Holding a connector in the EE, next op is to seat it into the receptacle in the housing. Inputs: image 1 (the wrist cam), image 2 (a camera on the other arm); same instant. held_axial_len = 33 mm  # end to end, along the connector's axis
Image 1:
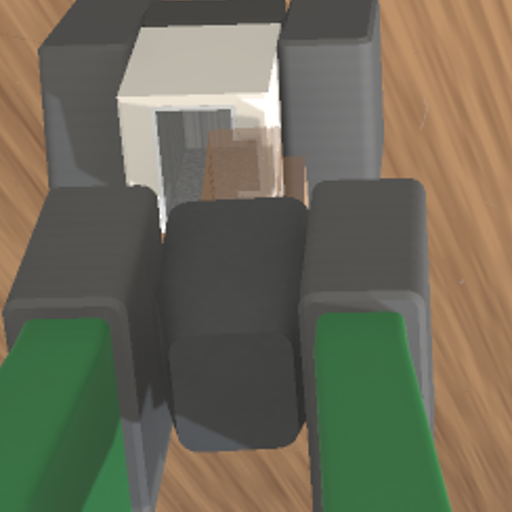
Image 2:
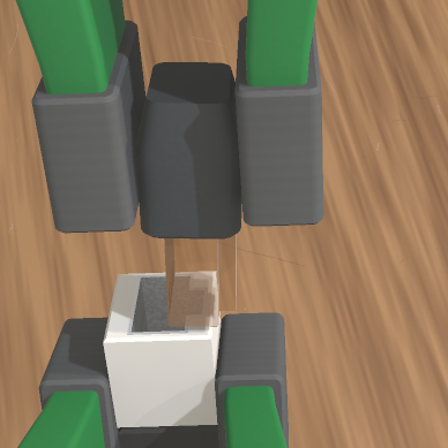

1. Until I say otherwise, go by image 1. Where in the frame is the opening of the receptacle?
(198, 166)
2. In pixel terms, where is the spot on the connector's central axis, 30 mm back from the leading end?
(236, 368)
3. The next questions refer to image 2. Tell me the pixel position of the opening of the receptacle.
(161, 303)
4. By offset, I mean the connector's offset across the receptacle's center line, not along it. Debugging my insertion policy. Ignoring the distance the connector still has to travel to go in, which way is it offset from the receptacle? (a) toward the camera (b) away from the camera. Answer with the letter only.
a
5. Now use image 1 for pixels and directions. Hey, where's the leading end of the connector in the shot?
(248, 180)
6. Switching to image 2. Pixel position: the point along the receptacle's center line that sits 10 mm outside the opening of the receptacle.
(154, 244)
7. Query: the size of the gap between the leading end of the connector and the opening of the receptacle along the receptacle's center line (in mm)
1 mm
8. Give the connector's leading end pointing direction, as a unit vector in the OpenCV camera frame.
[-0.02, 0.85, 0.53]
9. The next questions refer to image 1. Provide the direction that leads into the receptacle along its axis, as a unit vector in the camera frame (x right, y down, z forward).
[0.04, -0.38, 0.92]
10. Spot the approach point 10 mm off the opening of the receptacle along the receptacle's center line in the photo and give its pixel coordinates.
(185, 220)
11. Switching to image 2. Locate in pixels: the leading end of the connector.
(196, 300)
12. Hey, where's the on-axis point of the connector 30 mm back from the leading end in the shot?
(190, 105)
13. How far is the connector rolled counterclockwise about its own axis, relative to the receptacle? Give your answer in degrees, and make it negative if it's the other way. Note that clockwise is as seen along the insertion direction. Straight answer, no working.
0
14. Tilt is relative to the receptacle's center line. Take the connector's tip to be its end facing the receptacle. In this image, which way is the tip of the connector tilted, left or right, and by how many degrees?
Left, 3 degrees
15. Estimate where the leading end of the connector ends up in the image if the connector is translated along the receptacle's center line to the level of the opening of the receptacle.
(196, 306)
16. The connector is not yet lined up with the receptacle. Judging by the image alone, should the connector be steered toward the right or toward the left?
Toward the left
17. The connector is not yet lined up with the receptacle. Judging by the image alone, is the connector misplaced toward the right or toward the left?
Toward the right
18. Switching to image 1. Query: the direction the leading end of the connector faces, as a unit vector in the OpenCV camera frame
[-0.02, -0.38, 0.92]
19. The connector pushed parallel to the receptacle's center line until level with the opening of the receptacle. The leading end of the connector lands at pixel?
(250, 174)
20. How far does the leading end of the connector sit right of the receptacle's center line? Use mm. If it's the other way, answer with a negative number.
5
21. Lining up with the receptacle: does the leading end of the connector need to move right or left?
left
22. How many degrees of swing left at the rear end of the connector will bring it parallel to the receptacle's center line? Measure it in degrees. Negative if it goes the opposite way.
3
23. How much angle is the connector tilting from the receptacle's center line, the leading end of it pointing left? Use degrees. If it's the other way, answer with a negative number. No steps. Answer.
3
